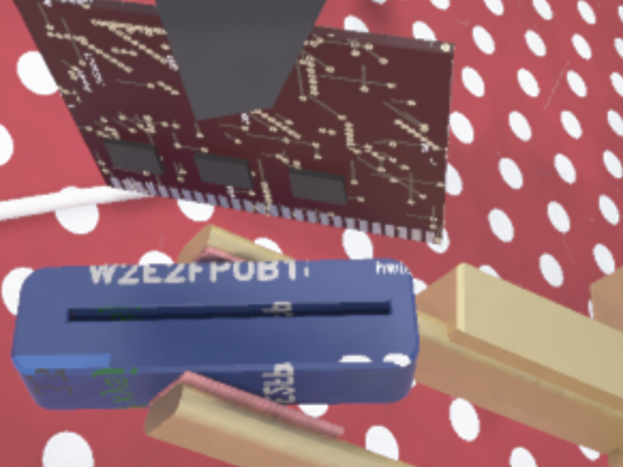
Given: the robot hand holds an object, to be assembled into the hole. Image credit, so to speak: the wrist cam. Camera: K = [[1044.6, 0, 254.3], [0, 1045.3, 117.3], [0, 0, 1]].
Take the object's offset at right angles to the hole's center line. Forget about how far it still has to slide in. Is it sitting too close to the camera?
No
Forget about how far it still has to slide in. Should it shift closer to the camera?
Yes
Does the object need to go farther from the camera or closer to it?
Closer to the camera, by 5.8 mm.
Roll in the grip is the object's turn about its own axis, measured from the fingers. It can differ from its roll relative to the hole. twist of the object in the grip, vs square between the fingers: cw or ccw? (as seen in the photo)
cw
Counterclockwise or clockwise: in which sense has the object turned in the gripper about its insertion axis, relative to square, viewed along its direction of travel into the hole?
Clockwise
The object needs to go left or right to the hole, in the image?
Left
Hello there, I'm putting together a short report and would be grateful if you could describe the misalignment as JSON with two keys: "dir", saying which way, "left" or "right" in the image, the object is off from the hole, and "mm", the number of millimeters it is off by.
{"dir": "right", "mm": 8.3}
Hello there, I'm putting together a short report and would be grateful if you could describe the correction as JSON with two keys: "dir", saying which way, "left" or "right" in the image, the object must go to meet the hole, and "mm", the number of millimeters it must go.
{"dir": "left", "mm": 8.3}
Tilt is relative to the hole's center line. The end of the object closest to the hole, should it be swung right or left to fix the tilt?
It should be swung left.
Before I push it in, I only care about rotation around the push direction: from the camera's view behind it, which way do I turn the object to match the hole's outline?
Counterclockwise
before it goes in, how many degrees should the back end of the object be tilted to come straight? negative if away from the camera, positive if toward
-3.7°
